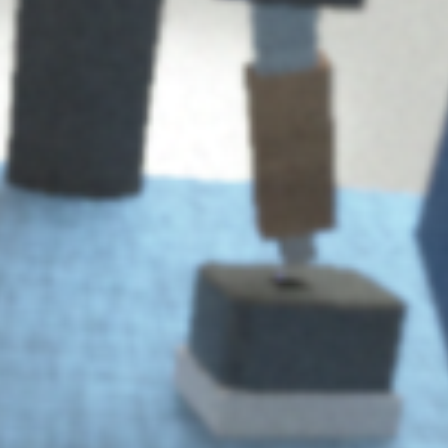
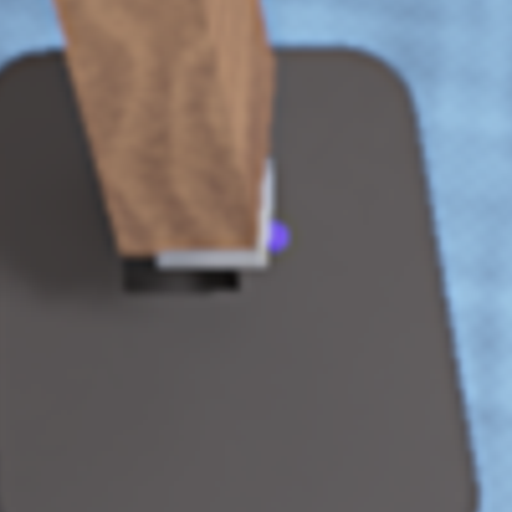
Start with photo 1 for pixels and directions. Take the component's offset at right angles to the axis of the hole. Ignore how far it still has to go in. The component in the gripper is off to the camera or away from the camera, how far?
Away from the camera, 2.8 mm.

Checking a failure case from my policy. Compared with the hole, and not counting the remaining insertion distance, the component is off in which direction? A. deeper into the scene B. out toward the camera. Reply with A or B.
A

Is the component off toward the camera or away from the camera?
away from the camera

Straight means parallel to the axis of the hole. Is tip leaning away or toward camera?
away

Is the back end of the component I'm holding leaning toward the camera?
Yes.

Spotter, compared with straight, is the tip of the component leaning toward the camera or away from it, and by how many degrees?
Away from the camera, 18.0°

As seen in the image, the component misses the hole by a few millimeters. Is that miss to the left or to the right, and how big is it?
To the right, 0.7 mm

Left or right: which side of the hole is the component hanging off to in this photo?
right

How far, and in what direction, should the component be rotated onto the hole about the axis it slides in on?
9.3 degrees counterclockwise

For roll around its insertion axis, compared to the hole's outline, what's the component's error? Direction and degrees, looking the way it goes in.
Clockwise 9.3°

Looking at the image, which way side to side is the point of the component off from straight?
Right

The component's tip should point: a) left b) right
a
